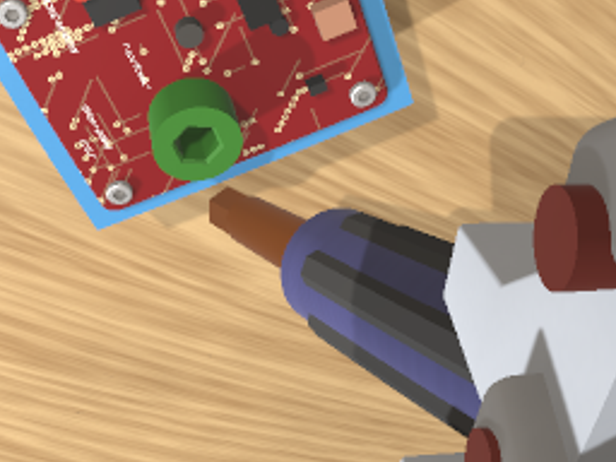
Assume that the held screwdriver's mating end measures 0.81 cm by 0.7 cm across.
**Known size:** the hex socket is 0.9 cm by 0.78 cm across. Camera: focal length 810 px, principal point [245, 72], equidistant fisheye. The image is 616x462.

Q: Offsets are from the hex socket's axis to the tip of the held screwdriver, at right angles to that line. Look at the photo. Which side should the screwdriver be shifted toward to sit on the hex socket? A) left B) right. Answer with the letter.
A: A
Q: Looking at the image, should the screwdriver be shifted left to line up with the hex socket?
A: Yes
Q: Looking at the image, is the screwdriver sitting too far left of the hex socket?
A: No
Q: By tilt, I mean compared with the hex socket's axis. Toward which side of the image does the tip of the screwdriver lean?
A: Left
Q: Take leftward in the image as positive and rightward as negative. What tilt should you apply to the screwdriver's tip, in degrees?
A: -17°
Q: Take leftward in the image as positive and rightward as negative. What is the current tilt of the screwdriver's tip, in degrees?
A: 17°
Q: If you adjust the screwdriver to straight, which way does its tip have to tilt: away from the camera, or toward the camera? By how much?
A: Toward the camera, 25 degrees
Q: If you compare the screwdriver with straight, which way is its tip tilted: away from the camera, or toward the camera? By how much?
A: Away from the camera, 25 degrees
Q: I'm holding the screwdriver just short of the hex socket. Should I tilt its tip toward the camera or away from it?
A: Toward the camera.
